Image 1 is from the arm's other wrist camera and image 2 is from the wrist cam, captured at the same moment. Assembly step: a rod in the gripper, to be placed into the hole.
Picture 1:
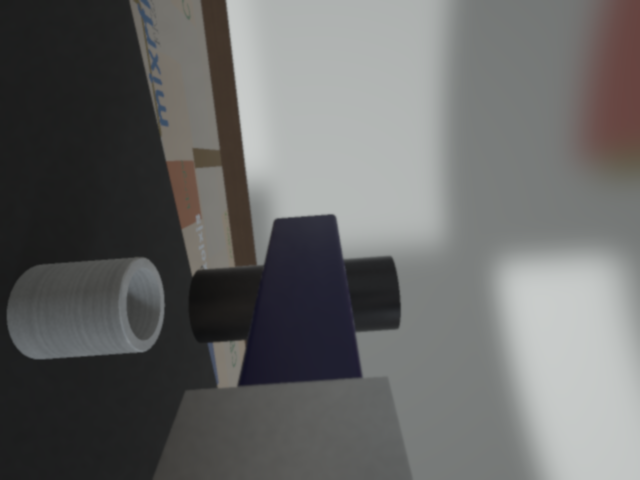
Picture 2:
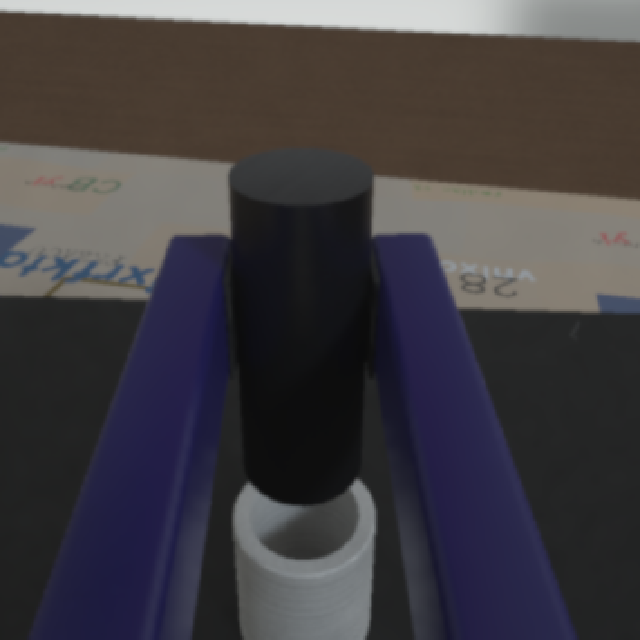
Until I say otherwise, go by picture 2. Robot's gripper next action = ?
Shift the rod 4.1 mm farther from the camera. Then guide it straight in.
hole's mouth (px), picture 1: [145, 303]
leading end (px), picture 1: [201, 305]
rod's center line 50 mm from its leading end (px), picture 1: [367, 293]
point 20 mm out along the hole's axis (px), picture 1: [208, 298]
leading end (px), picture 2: [302, 458]
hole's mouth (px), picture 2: [304, 511]
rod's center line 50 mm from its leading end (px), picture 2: [301, 219]
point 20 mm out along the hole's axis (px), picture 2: [304, 437]
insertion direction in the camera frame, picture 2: [0.00, 0.90, 0.44]
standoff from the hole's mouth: 18.9 mm
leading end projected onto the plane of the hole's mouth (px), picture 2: [302, 528]
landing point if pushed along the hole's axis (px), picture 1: [139, 310]
